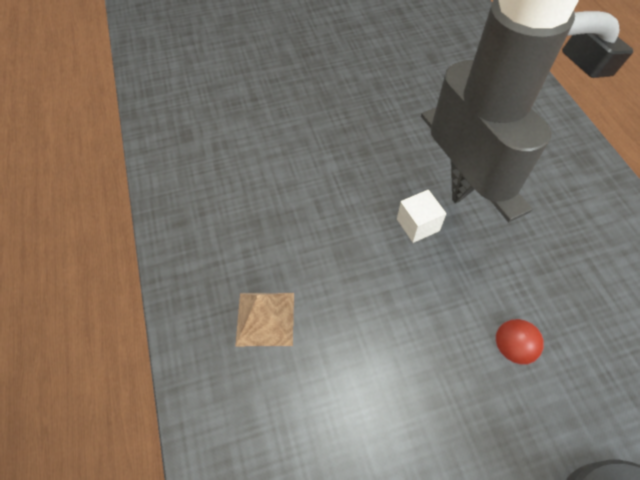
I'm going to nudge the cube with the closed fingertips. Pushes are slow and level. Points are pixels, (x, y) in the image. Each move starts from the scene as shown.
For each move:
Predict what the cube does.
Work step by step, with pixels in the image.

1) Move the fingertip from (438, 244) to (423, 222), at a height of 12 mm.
Center of mass: (420, 216)
The line of the push goes through the center of mass.
That leaves almost no lever to turn it.
Answer: It slides along with almost no turn.

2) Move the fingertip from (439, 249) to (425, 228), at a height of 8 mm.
Center of mass: (420, 216)
Looking along the push, its line passes 1 mm right of the center of mass.
That leaves almost no lever to turn it.
Answer: It slides along with almost no turn.

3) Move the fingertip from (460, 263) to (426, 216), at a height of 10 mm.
Center of mass: (420, 216)
Looking along the push, its line passes 8 mm right of the center of mass.
Pushing on the right turns it counterclockwise.
Answer: It slides, and turns counterclockwise by about 20° (seen from above).

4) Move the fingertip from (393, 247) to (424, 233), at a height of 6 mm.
Center of mass: (420, 216)
Looking along the push, its line passes 14 mm right of the center of mass.
Pushing on the right turns it counterclockwise.
Answer: It slides, and turns counterclockwise by about 25° (seen from above).

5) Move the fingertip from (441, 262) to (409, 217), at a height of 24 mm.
Center of mass: (420, 216)
Looking along the push, its line passes 14 mm left of the center of mass.
Pushing on the left turns it clockwise.
Answer: It slides, and turns clockwise by about 35° (seen from above).

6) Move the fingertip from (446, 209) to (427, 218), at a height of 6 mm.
Center of mass: (420, 216)
The line of the push goes through the center of mass.
That leaves almost no lever to turn it.
Answer: It slides along with almost no turn.
